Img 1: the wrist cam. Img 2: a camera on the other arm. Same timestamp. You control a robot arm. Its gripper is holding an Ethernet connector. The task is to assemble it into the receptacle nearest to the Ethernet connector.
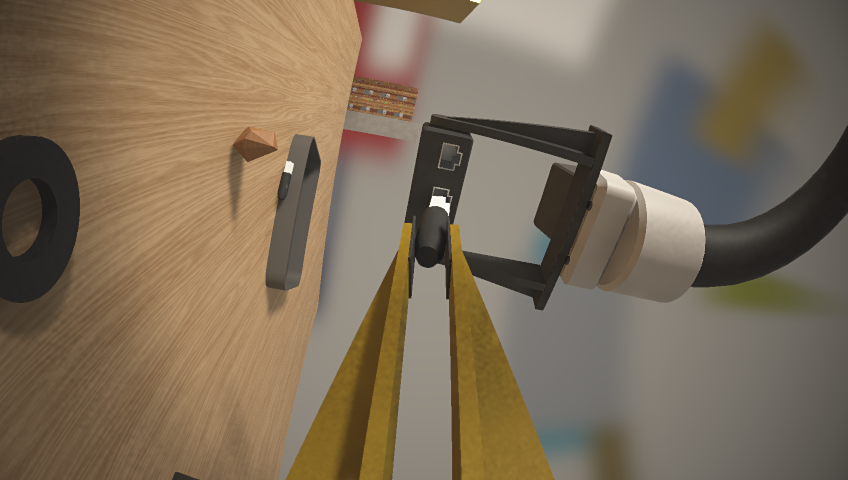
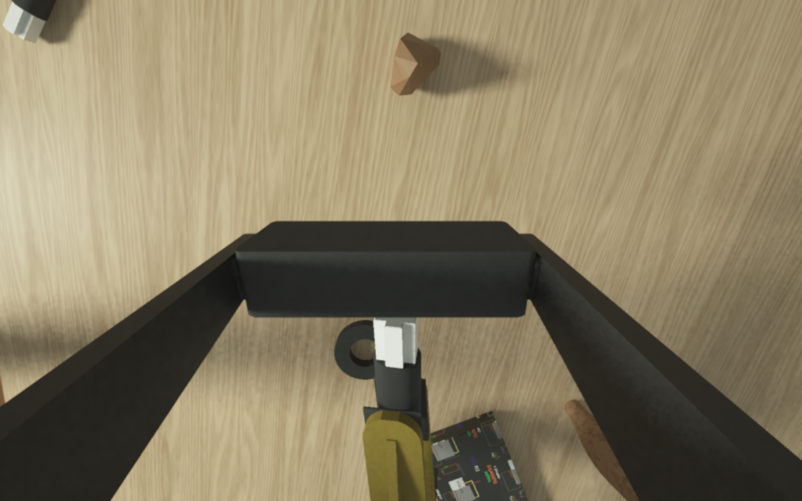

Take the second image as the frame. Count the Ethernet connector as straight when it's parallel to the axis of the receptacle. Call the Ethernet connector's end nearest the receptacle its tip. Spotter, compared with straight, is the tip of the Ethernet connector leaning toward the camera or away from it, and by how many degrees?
Toward the camera, 6°
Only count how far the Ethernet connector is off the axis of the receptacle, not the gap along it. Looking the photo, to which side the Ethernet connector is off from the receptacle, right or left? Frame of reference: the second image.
Right
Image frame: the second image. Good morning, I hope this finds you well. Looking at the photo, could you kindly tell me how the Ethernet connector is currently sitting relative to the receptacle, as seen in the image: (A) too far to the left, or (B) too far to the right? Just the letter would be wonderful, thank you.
B
